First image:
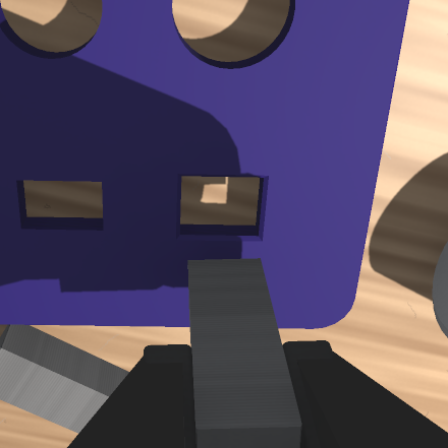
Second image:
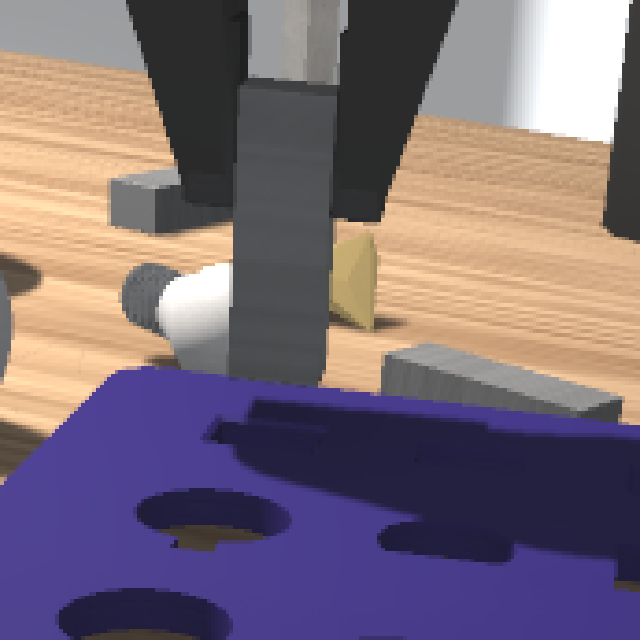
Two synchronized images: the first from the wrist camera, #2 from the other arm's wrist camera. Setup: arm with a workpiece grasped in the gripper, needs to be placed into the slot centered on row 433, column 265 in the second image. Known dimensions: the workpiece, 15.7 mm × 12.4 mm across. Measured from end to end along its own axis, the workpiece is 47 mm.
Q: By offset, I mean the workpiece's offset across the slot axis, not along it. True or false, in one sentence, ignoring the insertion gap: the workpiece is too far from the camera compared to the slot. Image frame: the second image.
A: True, it is too far from the camera.

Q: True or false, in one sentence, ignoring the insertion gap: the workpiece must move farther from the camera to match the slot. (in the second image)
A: False, it must not move farther from the camera.

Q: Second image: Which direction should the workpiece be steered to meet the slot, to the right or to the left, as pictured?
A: It should be steered to the left.

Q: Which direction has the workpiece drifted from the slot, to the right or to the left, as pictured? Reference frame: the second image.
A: It has drifted to the right.

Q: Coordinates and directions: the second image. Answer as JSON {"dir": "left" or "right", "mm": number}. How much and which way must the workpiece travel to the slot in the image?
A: {"dir": "left", "mm": 1.5}
